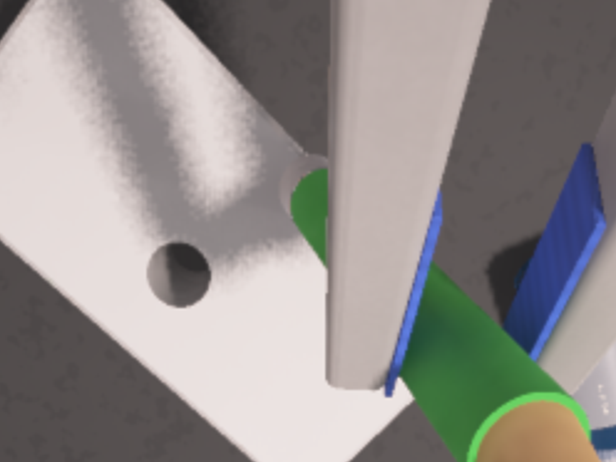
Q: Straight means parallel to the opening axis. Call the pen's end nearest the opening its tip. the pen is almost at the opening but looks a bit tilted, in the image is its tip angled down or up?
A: its tip is angled up.
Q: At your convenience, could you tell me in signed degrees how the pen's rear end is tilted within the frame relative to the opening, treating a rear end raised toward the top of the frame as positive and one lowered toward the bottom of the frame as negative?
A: -9°
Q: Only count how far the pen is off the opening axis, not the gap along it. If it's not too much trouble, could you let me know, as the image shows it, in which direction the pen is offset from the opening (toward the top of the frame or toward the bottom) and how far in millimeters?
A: Toward the top of the frame, 14.2 mm
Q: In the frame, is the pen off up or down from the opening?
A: up
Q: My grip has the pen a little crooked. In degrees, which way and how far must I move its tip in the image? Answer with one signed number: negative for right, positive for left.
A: -10°
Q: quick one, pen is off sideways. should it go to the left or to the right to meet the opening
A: to the left
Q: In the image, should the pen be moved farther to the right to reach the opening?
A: No
